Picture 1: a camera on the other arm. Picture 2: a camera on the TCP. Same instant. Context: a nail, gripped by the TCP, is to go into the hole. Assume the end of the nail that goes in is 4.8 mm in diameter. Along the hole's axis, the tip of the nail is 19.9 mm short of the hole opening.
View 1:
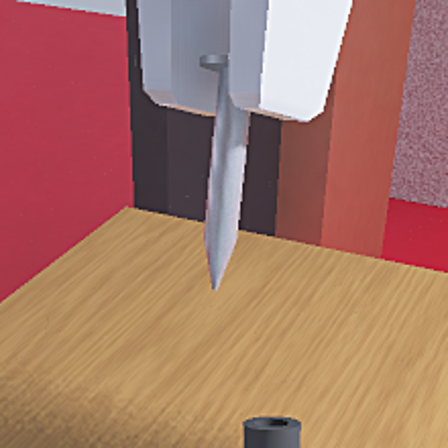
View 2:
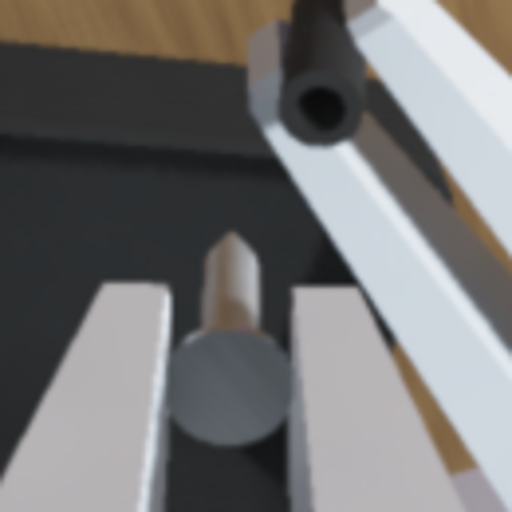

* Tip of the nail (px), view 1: (214, 289)
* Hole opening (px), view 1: (271, 422)
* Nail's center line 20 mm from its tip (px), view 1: (229, 146)
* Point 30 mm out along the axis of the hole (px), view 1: (272, 218)
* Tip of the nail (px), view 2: (231, 234)
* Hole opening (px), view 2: (320, 110)
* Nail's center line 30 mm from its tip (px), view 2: (229, 383)
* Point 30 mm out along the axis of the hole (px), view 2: (306, 253)
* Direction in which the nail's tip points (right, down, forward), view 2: [0.01, -0.45, 0.89]
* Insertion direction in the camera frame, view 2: [0.09, -0.53, 0.84]
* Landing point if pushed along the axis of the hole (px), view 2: (247, 142)
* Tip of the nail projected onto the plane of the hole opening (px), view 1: (216, 420)
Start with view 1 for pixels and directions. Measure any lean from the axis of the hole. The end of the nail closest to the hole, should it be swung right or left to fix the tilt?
It should be swung right.
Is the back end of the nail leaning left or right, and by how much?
Right, 7°
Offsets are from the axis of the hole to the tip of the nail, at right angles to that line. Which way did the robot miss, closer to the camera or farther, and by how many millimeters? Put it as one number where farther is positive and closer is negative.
+1 mm
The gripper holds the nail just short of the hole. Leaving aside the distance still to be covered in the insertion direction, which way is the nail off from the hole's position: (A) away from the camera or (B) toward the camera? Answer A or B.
A
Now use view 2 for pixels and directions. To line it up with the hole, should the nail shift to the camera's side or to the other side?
the camera's side
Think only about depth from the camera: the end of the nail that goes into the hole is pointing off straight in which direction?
Away from the camera
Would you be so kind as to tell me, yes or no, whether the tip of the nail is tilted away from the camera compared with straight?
Yes
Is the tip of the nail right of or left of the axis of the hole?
Left
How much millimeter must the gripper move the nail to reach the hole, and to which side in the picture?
7 mm to the right
